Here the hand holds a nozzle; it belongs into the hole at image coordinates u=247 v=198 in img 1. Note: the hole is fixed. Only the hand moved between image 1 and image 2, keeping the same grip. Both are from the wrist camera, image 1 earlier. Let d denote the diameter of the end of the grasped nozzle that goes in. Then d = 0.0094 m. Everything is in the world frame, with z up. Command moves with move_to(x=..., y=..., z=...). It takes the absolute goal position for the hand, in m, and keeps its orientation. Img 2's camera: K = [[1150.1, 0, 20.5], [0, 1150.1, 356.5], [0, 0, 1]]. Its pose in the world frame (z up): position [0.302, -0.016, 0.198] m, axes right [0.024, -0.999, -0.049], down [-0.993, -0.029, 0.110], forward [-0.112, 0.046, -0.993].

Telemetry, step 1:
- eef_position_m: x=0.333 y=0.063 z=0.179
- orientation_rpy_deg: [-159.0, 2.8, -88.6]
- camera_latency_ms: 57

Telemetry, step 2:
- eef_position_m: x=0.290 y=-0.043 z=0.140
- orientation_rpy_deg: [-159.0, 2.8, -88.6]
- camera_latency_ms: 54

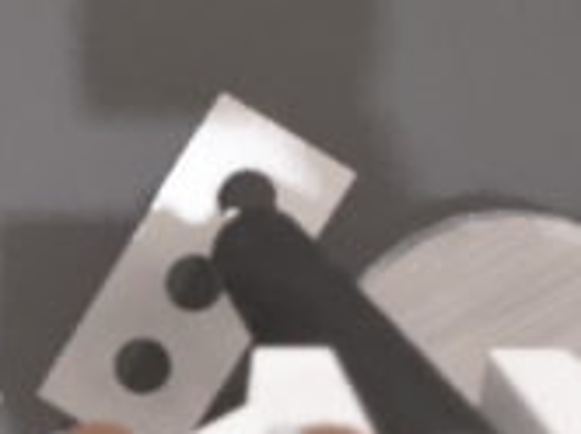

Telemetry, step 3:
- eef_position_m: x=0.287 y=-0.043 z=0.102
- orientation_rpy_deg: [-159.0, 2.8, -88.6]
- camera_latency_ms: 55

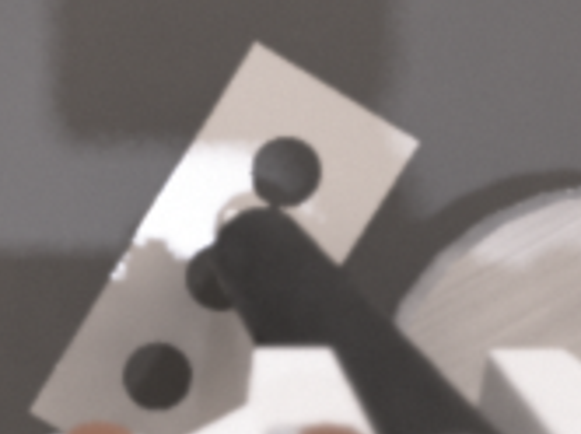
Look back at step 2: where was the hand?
x=0.290 y=-0.043 z=0.140
